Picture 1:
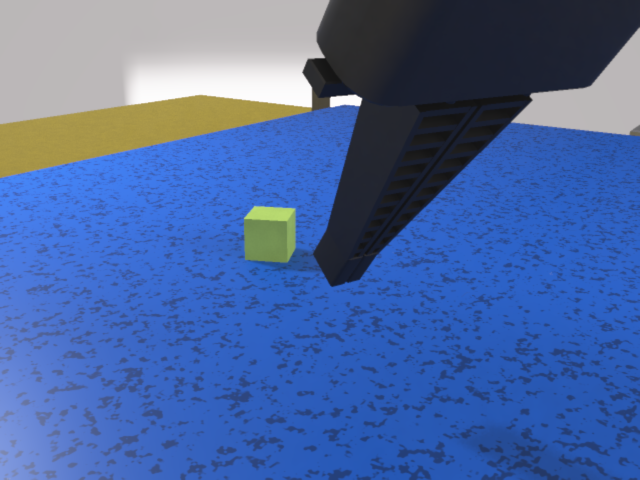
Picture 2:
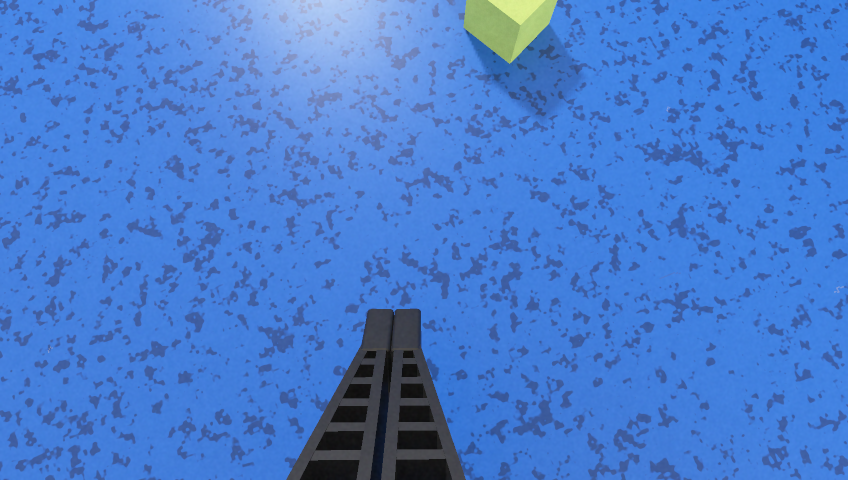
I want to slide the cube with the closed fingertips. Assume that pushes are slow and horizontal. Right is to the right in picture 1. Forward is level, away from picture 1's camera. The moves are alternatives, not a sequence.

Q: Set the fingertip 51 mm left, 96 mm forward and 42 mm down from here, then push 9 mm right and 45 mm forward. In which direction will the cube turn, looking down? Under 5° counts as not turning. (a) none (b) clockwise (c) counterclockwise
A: a

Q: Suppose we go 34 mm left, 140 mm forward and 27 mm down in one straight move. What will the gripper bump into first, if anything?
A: The cube

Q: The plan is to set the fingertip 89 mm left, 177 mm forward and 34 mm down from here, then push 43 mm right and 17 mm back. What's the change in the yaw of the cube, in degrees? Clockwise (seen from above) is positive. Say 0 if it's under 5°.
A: 39

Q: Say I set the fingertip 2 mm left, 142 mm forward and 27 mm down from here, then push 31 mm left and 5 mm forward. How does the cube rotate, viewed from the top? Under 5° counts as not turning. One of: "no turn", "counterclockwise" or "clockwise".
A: no turn

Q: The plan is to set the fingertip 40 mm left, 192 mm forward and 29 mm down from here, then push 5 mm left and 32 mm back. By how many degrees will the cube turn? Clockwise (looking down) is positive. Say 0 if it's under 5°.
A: -16

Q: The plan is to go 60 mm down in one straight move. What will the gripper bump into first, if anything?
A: The table

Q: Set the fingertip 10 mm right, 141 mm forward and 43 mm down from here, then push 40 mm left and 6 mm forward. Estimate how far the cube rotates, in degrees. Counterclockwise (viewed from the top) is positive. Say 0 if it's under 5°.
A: 0
